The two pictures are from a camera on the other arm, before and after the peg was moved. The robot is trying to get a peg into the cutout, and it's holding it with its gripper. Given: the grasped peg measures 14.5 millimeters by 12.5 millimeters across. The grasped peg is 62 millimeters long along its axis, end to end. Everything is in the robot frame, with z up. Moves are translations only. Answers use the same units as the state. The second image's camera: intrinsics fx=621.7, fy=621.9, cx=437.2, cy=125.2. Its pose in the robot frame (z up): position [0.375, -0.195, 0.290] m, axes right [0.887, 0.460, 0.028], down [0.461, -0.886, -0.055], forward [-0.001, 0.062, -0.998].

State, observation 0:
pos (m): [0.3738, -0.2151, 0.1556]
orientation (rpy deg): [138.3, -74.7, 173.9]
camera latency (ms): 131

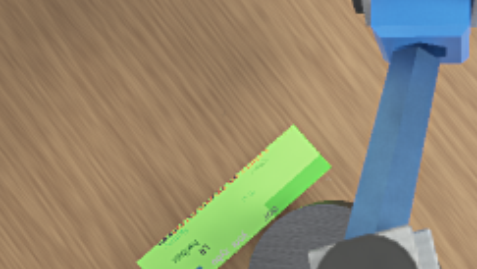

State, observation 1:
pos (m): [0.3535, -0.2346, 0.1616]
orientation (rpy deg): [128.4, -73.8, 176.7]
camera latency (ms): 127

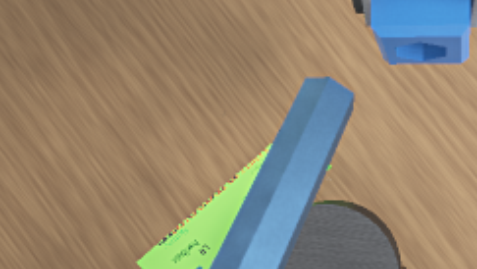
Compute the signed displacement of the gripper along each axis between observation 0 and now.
[-0.0203, -0.0195, 0.0060]
